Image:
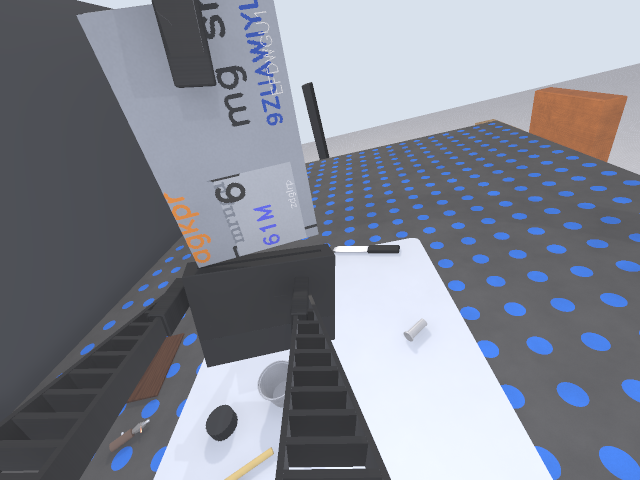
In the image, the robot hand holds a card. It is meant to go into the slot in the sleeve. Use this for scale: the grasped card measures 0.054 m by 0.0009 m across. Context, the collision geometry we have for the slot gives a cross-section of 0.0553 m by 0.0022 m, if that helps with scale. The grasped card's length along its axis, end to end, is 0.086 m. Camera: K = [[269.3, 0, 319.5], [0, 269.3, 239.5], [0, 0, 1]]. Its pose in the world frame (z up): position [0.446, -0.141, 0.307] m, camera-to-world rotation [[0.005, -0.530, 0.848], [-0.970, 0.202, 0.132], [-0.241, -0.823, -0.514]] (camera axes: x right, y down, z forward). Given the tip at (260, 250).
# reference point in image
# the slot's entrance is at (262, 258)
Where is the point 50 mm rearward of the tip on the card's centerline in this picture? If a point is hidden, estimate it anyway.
(222, 132)
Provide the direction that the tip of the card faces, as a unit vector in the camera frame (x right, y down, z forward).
[0.16, 0.85, 0.50]
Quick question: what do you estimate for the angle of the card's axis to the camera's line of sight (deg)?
61 deg
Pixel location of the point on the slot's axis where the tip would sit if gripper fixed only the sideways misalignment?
(261, 249)
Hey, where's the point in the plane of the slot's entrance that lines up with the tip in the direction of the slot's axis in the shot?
(261, 259)
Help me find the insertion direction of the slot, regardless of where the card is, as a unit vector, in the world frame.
[-0.11, 0.22, -0.97]
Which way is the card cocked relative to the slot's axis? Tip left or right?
right
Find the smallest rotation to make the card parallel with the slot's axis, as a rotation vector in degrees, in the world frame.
[8, 5, 0]
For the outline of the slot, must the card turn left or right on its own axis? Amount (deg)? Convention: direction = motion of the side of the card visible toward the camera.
0 deg
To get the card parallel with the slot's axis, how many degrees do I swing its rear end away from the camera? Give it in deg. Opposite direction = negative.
+3
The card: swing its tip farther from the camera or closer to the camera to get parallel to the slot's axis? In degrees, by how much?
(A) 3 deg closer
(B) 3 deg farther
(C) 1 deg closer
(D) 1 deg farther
A
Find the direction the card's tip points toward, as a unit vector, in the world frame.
[-0.03, 0.08, -1.00]
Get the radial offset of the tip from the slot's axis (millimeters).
0.6 mm
